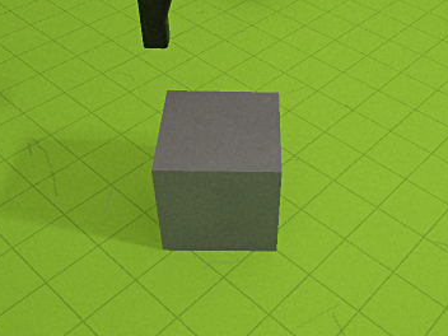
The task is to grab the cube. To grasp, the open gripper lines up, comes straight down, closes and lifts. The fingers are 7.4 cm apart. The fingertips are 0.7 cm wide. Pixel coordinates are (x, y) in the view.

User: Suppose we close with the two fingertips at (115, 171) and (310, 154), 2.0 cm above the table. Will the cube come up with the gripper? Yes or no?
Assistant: Yes
